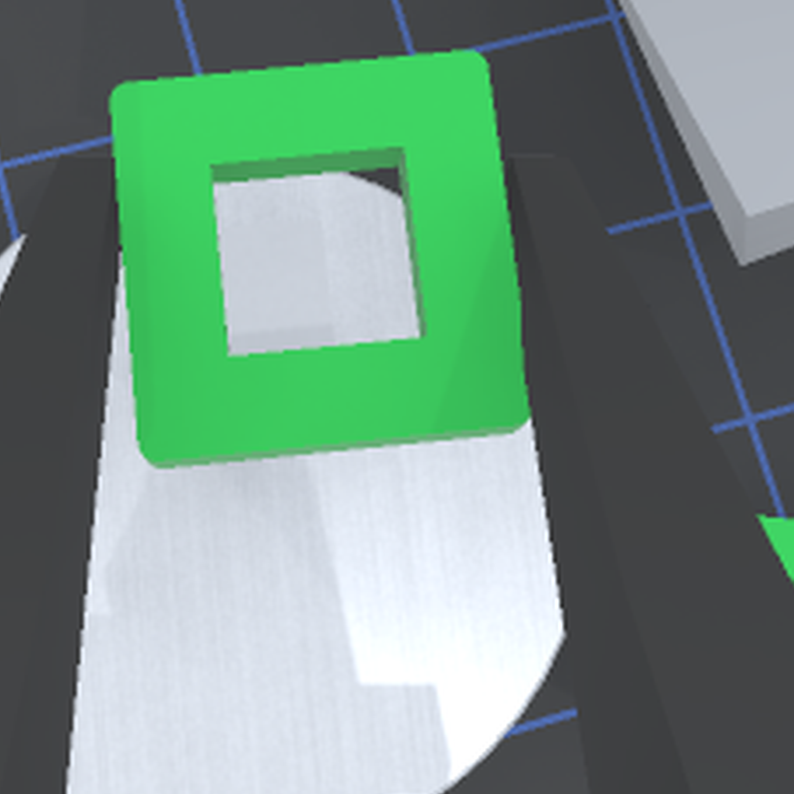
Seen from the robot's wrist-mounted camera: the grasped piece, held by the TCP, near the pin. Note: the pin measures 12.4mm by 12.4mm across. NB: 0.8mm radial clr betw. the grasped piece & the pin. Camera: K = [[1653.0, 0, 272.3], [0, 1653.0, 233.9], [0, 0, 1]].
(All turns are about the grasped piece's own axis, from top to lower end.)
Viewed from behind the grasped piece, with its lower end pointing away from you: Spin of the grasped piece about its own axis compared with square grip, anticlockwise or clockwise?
anticlockwise
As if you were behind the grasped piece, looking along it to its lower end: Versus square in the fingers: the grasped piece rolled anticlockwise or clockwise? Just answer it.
anticlockwise
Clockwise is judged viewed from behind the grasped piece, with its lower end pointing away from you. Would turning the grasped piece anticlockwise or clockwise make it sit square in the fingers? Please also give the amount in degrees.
clockwise, 6°
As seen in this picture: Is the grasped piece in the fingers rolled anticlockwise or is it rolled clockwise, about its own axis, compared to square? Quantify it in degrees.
anticlockwise, 6°
